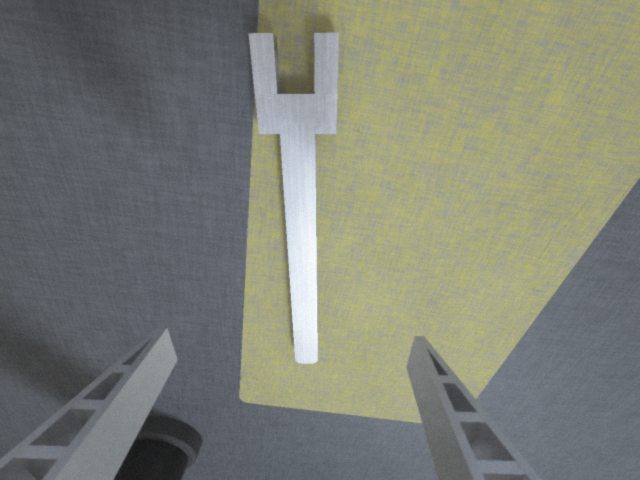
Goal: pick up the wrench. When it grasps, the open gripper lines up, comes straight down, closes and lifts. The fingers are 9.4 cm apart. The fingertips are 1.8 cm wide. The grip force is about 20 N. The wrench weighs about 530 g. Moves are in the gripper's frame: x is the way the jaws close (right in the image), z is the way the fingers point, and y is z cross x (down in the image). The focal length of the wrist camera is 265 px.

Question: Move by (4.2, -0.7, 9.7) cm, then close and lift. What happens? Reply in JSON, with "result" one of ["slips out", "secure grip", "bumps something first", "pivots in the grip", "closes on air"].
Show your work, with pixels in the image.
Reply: Open fingertips: (300, 227) and (433, 231)
Their height above the table: 0.6 cm
Way in: a finger hits the wrench at (299, 241).
Answer: {"result": "bumps something first"}
